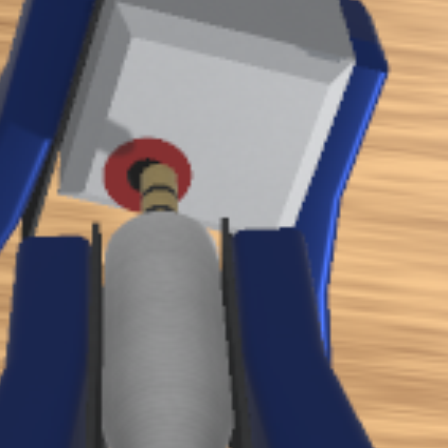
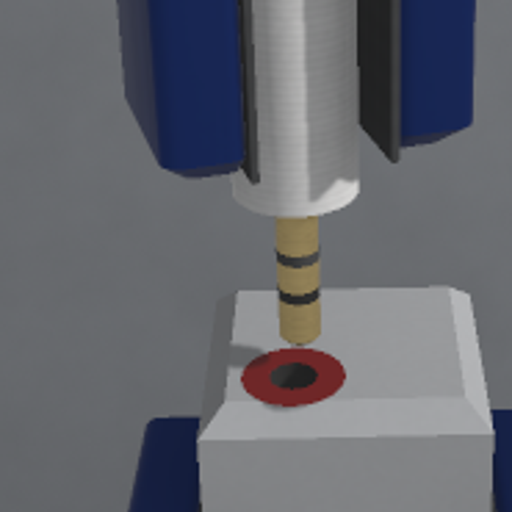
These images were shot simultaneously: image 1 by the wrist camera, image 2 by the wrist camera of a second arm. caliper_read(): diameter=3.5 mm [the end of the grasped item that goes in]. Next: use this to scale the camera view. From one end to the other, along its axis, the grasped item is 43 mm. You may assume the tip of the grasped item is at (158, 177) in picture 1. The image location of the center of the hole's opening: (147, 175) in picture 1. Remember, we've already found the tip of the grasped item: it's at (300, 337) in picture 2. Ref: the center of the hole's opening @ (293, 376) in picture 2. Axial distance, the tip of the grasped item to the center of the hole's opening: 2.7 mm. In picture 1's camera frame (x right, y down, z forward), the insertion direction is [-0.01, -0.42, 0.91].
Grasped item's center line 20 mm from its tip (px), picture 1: (163, 299)
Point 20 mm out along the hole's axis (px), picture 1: (150, 295)
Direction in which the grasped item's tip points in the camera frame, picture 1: [-0.01, -0.42, 0.91]
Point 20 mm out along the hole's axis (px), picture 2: (286, 160)
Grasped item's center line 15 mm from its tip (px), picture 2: (295, 177)
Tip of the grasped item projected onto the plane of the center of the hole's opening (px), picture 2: (301, 364)
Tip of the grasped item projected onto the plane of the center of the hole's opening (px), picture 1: (158, 162)

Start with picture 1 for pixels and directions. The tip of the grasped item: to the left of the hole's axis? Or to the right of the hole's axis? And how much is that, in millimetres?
1 mm right

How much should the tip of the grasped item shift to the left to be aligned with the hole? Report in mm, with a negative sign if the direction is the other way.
1

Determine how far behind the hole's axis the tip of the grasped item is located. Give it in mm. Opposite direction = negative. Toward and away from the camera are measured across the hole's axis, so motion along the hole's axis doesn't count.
-1

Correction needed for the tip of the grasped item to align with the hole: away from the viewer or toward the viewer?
Away

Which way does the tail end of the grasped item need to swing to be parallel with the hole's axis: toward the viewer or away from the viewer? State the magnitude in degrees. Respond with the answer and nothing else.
0°
